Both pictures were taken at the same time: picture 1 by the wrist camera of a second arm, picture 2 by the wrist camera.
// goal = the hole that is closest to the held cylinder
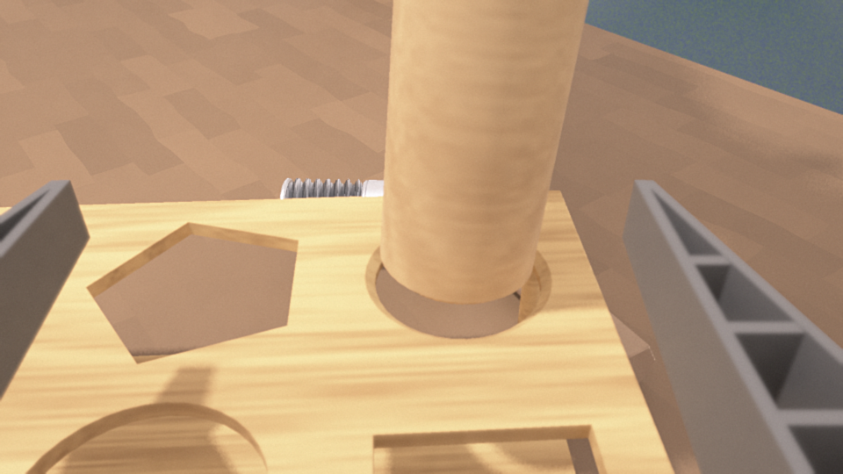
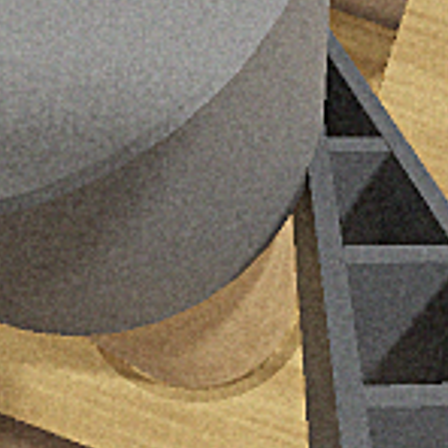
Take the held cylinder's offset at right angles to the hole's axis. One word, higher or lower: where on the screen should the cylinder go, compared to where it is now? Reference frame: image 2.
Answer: higher
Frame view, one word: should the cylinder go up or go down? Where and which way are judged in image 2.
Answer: up
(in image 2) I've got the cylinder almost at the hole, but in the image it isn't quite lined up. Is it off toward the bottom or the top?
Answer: bottom
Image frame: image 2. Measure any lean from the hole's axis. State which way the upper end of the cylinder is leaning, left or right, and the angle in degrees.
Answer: Left, 5 degrees
